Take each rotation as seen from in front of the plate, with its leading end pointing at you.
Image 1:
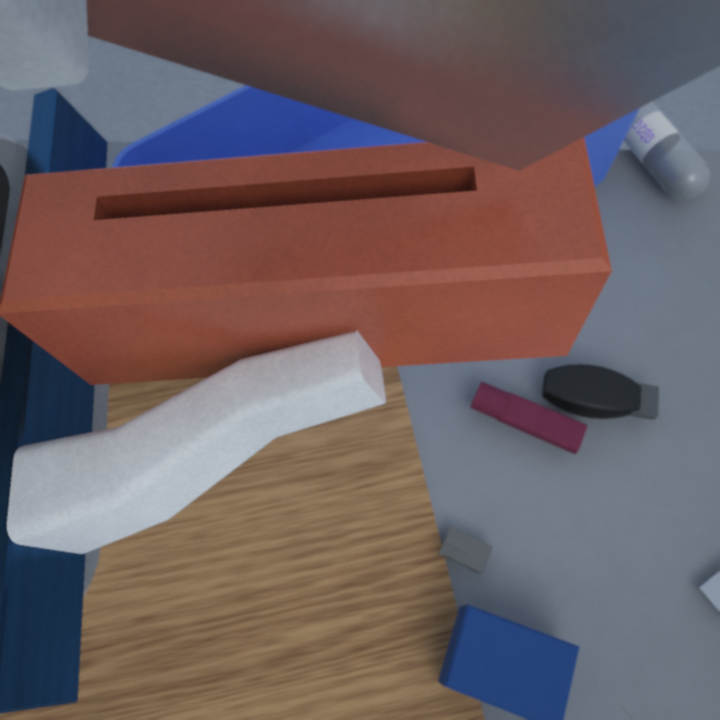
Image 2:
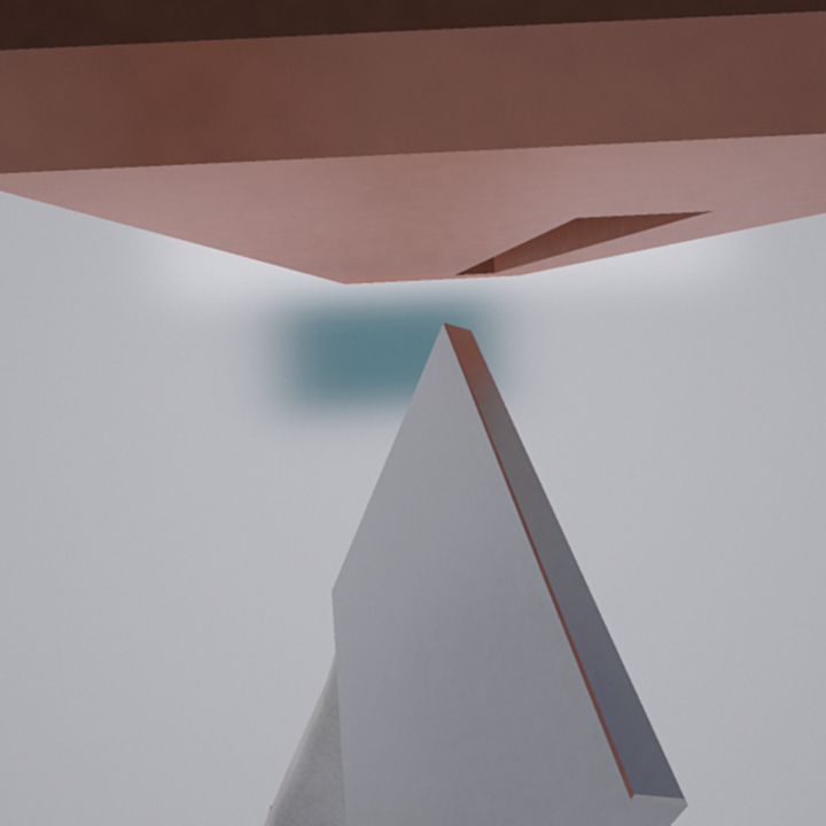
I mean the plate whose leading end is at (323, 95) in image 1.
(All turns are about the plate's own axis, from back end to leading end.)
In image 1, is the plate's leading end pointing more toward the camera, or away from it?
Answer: Away
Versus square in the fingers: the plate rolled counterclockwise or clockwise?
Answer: Counterclockwise
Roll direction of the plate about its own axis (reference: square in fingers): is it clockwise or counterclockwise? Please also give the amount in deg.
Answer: Counterclockwise, 15°
